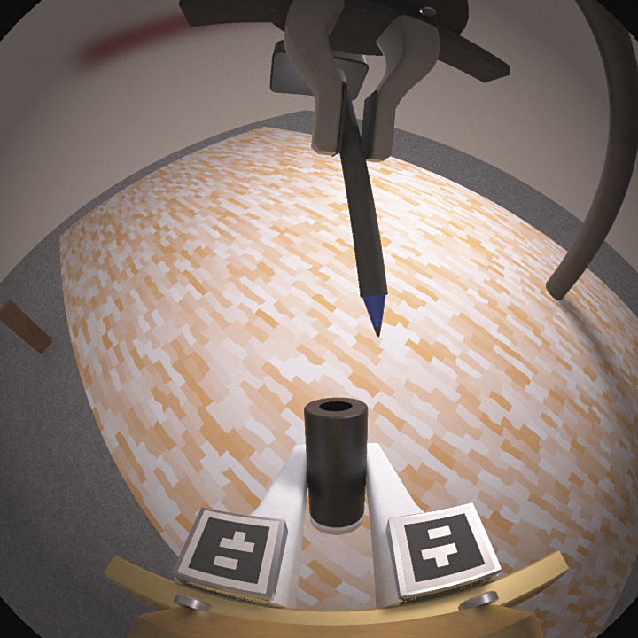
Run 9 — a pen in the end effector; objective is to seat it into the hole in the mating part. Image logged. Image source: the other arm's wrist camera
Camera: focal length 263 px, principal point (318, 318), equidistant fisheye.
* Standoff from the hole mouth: 16.1 mm
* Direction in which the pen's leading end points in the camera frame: [0.11, 0.99, 0.01]
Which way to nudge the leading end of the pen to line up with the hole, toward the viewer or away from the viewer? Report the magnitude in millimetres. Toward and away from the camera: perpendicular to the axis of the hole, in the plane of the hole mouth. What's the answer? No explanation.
Toward, 8.6 mm
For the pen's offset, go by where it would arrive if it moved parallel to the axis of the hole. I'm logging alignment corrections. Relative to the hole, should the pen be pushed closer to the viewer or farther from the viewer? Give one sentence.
It should be pushed closer to the viewer.
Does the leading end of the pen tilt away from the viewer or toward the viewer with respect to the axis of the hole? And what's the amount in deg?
Away, 2°
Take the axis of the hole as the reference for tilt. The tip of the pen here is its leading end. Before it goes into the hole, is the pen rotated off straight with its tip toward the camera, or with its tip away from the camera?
It's rotated with its tip away from the camera.
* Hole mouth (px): (335, 406)
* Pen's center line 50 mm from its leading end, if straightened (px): (366, 167)
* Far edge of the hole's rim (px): (337, 401)
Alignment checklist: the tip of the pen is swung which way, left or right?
right
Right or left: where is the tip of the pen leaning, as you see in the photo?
right
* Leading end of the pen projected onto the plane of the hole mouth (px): (378, 395)
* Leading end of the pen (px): (378, 336)
